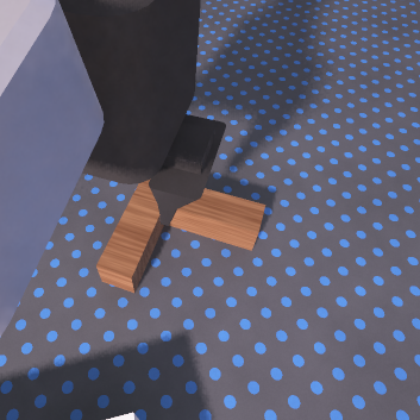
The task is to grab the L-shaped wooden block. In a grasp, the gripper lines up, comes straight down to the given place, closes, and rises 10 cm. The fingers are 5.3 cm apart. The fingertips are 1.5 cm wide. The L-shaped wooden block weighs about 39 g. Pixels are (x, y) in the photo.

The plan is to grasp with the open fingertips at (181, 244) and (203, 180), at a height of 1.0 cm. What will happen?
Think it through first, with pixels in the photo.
Way in: clear.
The fingers overlap it by 1.2 cm from their tips.
Width at the pads: 2.1 cm
Once gripped, the pads press on it head-on.
Weight: about 39 g
Center of mass: (173, 222), 1.7 cm horizontally from the middle of where it's gripped
The pads can hold that.
Answer: It's held firmly, and lifts cleanly.
